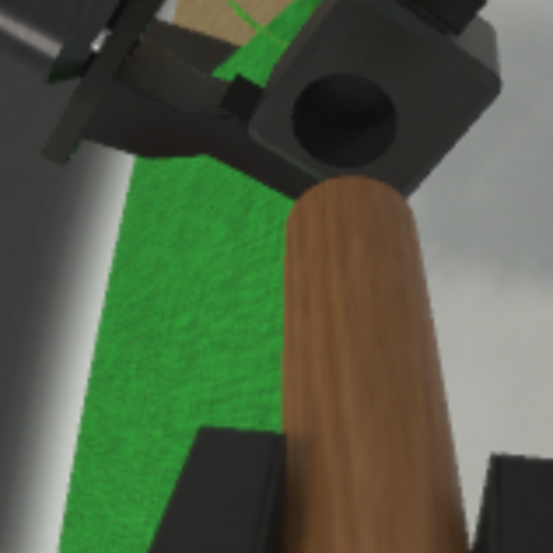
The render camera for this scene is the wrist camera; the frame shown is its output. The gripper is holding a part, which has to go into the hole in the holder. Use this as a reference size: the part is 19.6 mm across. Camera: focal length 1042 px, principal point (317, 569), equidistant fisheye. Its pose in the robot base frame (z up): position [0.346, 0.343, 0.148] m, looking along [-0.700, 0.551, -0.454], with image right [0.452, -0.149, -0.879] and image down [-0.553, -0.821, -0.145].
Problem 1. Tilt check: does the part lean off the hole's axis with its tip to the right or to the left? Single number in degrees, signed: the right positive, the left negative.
-7
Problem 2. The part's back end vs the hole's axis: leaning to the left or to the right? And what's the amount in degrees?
7° right
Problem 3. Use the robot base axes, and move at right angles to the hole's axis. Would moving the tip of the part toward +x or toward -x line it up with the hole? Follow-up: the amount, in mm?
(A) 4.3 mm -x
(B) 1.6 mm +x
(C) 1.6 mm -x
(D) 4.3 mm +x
A
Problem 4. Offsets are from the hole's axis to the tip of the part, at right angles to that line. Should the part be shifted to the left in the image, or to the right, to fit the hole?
It should be shifted to the left.
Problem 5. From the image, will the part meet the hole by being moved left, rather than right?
Yes
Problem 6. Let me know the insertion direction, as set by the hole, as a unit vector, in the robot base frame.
[0.00, 0.96, -0.29]
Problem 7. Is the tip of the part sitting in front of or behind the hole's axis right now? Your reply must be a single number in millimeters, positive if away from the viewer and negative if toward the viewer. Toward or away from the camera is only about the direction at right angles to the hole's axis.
-3.0
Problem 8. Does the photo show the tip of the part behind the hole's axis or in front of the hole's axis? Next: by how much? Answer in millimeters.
3.0 mm in front
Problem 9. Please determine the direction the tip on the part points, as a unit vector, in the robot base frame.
[-0.05, 0.98, -0.18]
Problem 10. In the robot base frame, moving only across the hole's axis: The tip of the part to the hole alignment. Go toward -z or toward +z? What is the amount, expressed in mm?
3.5 mm +z
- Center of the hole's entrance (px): (344, 121)
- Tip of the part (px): (351, 234)
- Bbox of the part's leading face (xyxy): [285, 176, 416, 288]
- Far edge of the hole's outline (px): (335, 167)
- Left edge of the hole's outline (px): (291, 111)
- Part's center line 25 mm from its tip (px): (358, 331)
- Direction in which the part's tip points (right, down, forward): [-0.01, -0.75, 0.66]
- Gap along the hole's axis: 46.6 mm
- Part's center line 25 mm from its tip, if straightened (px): (334, 329)
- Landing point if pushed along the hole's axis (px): (372, 112)
